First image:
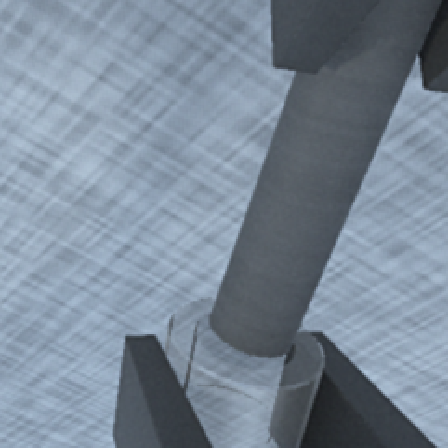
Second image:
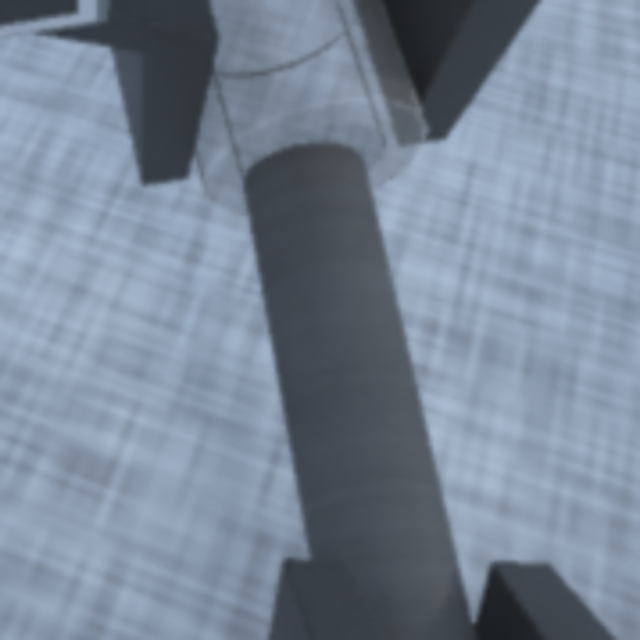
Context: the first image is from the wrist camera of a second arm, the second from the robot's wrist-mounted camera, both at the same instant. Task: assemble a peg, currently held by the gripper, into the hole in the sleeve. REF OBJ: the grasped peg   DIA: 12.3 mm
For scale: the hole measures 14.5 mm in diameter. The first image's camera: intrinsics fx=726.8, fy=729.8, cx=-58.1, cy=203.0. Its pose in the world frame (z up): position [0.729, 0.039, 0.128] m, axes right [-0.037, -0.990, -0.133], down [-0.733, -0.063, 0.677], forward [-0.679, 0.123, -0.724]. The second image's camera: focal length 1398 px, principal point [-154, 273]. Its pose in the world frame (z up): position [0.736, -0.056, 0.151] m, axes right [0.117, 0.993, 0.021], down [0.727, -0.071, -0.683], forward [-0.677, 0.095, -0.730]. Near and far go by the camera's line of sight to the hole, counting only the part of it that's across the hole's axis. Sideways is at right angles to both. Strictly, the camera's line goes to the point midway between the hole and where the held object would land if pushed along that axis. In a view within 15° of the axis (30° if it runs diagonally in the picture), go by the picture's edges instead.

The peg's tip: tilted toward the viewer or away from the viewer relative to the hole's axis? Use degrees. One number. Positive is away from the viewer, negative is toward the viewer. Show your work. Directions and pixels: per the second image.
Tip at [303, 175]
30 mm back along its center line: [359, 448]
If it were straight, that would be at [386, 451]
The difference has a component of 6.8 px toward the viewer
At about 3.19 px/mm, that's 6.8 / 3.19 = 2.1 mm
Its tail end leans asin(2.1 / 30) = 4° that way, so its tip points away from the viewer
Answer: +4

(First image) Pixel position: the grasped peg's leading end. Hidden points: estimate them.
[249, 330]

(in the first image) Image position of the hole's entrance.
[244, 338]

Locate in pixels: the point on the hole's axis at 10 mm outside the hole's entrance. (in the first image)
[257, 283]

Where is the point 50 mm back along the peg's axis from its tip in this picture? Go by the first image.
[376, 5]

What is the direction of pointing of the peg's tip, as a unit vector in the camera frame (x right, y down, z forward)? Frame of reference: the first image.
[-0.09, 0.86, 0.50]

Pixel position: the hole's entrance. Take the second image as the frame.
[313, 163]

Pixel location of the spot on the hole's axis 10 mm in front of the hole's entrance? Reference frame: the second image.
[340, 249]

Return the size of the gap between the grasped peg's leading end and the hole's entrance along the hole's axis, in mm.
0.7 mm

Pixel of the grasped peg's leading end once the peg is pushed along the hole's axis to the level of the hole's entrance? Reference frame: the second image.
[301, 169]

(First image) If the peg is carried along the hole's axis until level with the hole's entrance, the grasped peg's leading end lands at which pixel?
[248, 334]

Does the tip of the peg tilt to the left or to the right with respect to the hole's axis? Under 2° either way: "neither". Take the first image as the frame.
left

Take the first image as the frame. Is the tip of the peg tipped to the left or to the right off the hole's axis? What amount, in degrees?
left, 6°
